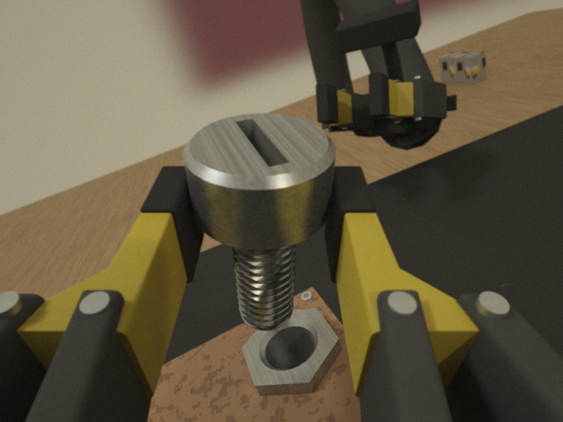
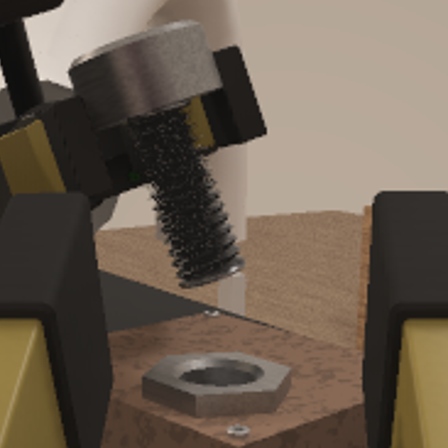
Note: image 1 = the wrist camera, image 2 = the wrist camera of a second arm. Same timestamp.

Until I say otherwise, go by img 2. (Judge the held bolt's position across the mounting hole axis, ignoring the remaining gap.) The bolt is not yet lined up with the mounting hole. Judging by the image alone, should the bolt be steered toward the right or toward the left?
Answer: Toward the right

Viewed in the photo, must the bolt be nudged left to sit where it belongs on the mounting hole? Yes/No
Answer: No

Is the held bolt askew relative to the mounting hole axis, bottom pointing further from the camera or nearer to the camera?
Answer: nearer

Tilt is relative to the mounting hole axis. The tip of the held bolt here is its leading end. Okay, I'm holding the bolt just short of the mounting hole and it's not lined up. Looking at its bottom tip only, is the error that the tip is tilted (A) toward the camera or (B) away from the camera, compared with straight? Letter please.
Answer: A

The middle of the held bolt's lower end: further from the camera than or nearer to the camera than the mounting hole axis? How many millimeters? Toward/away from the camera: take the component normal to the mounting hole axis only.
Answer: further, 5.3 mm

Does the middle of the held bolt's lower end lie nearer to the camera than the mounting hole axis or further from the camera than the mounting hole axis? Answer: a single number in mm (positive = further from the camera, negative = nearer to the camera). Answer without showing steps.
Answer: 5.3

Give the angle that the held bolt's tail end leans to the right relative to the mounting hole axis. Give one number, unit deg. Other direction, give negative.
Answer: -20

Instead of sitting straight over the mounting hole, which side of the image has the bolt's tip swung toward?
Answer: Right
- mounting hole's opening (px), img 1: (288, 343)
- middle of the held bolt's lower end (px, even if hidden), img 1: (266, 308)
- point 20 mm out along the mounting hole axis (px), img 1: (272, 307)
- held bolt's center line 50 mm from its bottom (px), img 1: (262, 196)
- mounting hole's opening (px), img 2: (218, 371)
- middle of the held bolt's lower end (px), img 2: (213, 277)
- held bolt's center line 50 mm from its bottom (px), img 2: (153, 101)
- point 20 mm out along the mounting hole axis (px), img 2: (219, 300)
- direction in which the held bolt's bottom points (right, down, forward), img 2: [0.31, 0.93, 0.21]
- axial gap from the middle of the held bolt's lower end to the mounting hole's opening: 25.2 mm
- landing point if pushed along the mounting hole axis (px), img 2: (211, 366)
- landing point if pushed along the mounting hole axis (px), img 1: (287, 354)

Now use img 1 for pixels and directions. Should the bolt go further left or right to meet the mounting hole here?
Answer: right

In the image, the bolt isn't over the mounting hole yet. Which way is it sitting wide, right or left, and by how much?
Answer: Left, 2.1 mm
